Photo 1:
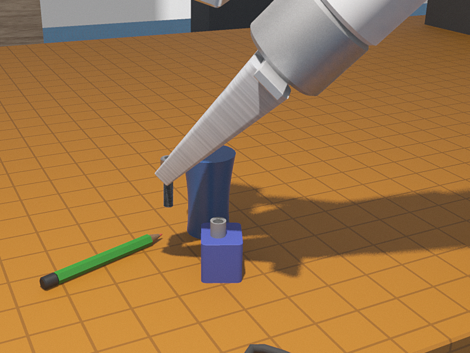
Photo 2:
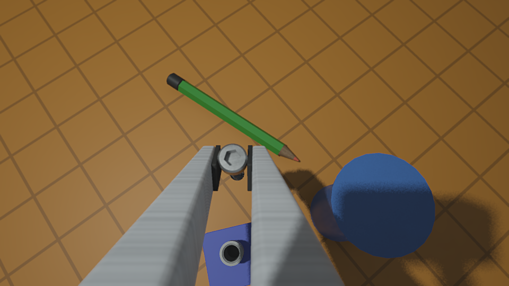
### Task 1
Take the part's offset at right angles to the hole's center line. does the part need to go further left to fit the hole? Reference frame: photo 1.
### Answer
no

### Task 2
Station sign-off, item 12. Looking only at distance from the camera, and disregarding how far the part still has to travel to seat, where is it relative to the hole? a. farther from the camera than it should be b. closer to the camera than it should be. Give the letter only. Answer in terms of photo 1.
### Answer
a
